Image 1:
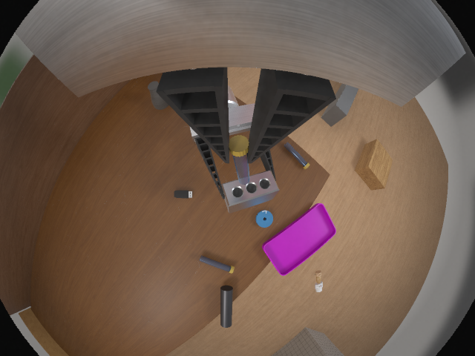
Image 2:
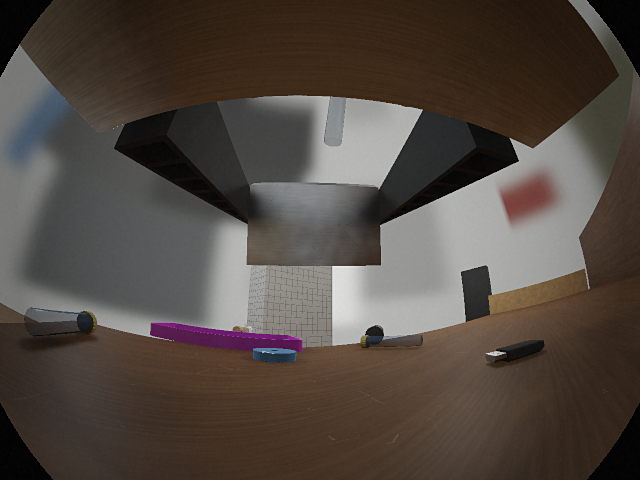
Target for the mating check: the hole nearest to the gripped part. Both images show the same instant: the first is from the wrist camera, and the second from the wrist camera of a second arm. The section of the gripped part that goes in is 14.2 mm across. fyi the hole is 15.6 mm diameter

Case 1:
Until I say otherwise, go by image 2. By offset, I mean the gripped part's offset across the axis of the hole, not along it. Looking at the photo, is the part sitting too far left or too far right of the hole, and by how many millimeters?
Too far left, 7.2 mm
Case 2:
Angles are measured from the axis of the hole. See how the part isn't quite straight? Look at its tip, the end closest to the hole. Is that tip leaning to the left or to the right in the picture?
Left
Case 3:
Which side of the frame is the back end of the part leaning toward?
Right
